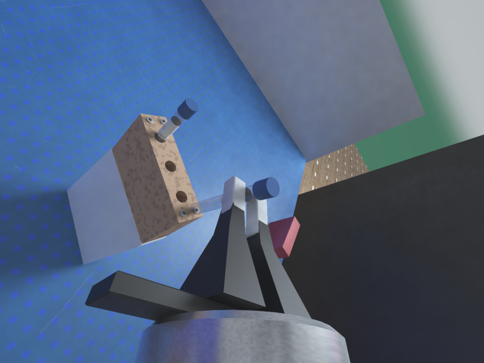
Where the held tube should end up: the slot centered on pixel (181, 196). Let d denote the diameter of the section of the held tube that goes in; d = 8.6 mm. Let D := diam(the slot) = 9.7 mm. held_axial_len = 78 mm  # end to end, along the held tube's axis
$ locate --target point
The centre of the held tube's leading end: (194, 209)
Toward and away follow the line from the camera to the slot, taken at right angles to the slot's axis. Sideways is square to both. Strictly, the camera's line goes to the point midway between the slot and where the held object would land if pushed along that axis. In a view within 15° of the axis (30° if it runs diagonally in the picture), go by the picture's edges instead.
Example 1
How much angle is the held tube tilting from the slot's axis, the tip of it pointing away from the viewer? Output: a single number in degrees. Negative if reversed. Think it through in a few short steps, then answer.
Tip at (194, 209)
50 mm back along its center line: (238, 196)
If it were straight, that would be at (240, 181)
The difference has a component of 8.8 px toward the viewer
At about 0.97 px/mm, that's 8.8 / 0.97 = 9.1 mm
Its back end leans asin(9.1 / 50) = 10° that way, so its tip points away from the viewer
Final answer: +10

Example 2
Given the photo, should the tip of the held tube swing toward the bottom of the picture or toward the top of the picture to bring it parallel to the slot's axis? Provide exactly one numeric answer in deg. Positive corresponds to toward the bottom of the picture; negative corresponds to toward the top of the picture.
+8

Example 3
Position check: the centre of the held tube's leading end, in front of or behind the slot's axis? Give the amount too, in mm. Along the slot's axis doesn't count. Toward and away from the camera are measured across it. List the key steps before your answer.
Tip at (194, 209), slot at (181, 196)
Gap along the axis ≈ 2.4 mm
Pushed straight in, it lands at (192, 210)
Its miss has a component of 1.5 px away from the viewer
Scale that way ≈ 1.03 px/mm
Offset = 1.5 / 1.03 = 1.5 mm
Final answer: behind, 1.5 mm

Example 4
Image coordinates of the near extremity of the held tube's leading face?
(190, 211)

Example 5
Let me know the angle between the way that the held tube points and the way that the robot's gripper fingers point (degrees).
74 degrees

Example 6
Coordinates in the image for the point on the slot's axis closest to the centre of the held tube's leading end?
(183, 195)
